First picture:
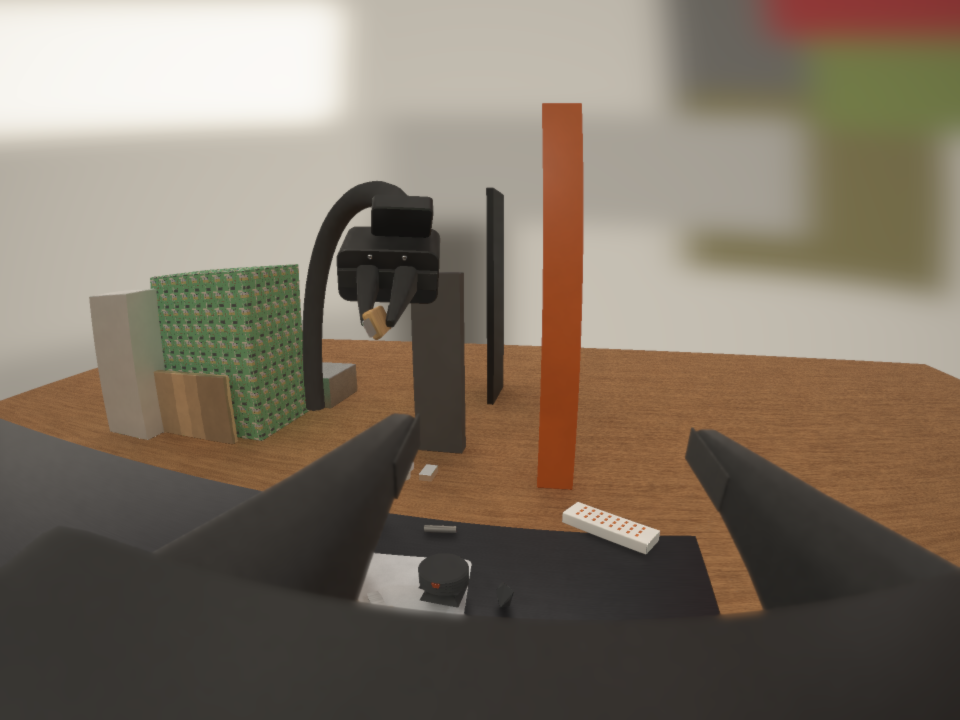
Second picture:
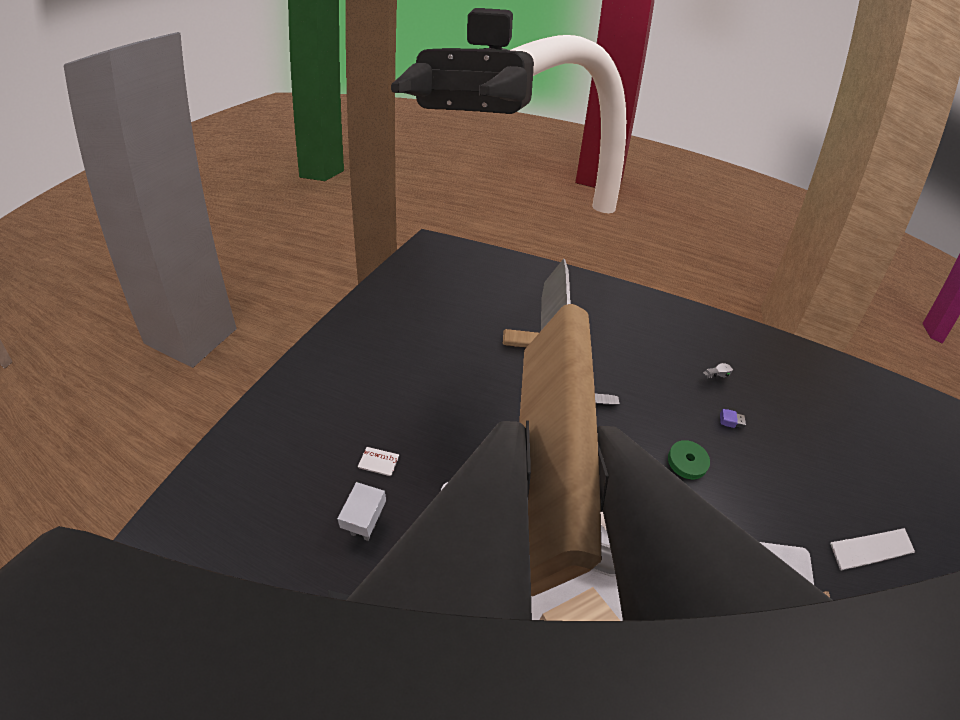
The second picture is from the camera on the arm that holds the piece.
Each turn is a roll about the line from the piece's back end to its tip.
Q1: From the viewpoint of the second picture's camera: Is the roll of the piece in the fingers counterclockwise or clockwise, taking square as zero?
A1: clockwise

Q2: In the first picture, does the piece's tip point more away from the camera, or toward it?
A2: toward
